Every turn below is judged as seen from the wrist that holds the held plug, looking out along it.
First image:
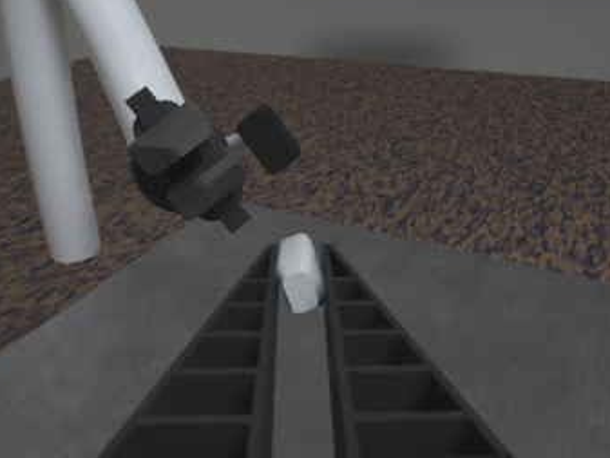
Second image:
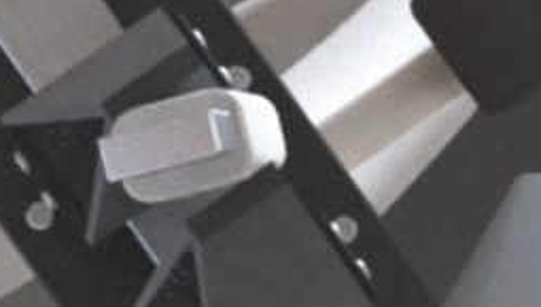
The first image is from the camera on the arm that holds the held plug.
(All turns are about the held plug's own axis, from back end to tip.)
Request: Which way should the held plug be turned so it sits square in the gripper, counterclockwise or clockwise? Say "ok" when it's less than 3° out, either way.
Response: clockwise
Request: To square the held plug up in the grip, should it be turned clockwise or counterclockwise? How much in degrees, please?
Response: 21° clockwise
